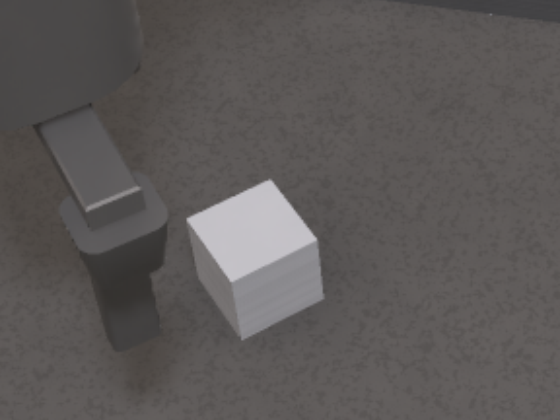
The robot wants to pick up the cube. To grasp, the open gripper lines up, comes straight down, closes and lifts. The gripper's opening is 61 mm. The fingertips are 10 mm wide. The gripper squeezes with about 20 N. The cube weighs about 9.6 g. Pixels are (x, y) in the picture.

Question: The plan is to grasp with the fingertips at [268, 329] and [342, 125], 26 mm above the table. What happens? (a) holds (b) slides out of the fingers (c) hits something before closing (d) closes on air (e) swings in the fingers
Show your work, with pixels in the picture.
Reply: Way in: clear.
Between the pads: nothing. They close 4 mm short of it.
Answer: d
